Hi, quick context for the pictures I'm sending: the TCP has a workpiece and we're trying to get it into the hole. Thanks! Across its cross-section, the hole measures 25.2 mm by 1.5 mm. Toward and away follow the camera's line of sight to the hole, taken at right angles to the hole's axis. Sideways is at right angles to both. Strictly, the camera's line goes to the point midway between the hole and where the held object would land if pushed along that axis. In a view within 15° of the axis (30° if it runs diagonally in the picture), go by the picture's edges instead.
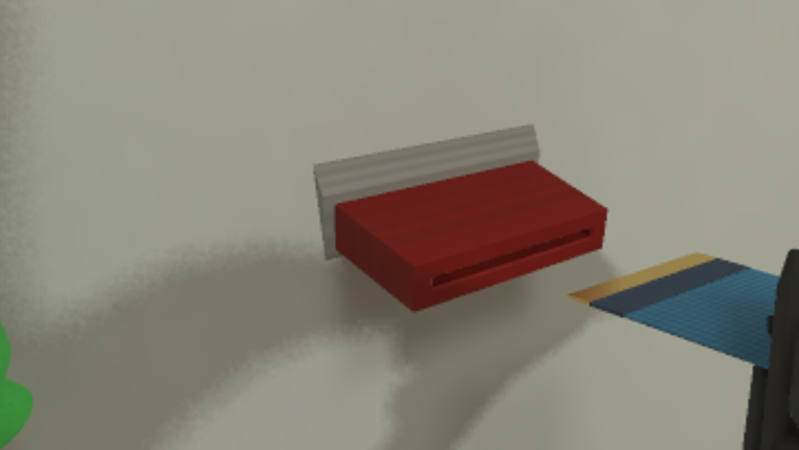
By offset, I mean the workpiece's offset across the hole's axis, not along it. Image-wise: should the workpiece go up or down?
Down
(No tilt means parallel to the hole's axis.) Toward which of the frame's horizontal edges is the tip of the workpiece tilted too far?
Toward the bottom edge
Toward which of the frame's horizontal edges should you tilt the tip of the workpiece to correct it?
Toward the top edge
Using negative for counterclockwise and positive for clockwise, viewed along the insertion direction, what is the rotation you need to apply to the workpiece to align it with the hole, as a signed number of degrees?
-2.4°
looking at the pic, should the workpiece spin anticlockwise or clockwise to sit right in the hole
anticlockwise
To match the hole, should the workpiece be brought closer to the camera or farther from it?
Closer
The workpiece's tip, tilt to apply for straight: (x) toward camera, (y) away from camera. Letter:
x
